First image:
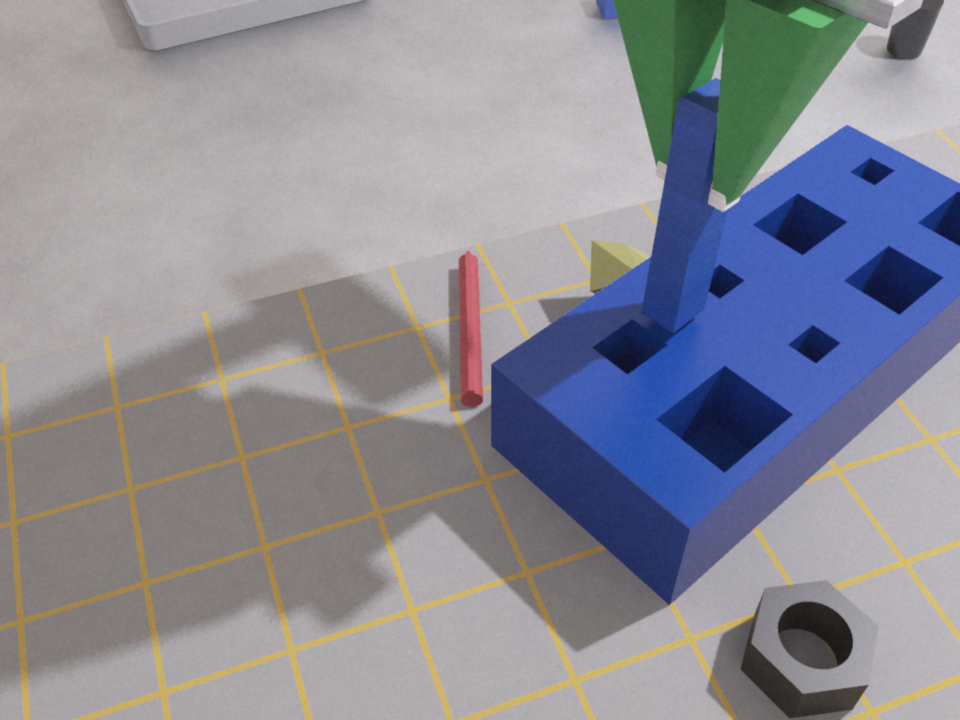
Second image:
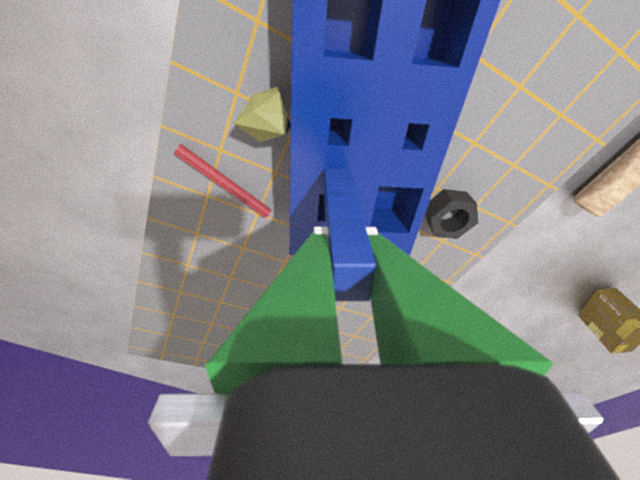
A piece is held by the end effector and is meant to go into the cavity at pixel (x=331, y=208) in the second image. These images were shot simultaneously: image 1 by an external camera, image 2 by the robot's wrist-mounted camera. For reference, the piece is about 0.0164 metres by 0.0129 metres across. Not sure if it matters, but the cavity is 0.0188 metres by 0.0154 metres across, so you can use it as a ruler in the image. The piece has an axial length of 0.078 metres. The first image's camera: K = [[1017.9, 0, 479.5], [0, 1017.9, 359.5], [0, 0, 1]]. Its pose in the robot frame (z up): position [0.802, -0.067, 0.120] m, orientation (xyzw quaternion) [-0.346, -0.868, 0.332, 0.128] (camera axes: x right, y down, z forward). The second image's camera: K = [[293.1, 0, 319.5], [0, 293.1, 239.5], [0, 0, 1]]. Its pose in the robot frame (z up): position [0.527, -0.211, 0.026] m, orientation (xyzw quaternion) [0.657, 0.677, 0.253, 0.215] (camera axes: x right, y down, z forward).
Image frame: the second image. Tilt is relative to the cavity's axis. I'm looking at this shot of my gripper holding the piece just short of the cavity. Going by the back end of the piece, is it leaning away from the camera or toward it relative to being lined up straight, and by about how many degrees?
Toward the camera, 4°
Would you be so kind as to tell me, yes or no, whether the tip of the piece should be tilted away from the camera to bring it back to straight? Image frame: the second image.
No
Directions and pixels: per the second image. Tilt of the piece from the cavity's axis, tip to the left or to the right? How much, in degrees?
right, 1°
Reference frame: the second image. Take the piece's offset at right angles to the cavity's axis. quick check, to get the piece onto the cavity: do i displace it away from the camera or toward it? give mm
away from the camera, 17.7 mm
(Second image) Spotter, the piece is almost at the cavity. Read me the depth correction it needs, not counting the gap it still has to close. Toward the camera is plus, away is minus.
-17.7 mm
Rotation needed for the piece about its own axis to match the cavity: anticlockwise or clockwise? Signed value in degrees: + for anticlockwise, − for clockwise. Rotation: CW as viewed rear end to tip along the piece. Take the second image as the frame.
-3
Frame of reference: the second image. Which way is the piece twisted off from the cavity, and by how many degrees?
Counterclockwise, 3°
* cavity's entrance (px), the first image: [629, 346]
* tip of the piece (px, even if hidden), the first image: [672, 312]
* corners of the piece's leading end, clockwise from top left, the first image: [643, 314], [672, 293], [701, 310], [672, 332]
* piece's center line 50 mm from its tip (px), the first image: [699, 183]
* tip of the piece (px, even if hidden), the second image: [336, 182]
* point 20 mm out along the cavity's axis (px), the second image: [333, 228]
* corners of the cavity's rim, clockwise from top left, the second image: [319, 193], [346, 195], [342, 222], [316, 221]
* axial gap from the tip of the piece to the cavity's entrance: 3.4 mm
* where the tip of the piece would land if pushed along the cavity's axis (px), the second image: [336, 179]
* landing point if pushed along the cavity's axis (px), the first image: [671, 319]
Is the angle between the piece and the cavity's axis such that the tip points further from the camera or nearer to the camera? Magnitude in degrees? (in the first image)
nearer, 4°
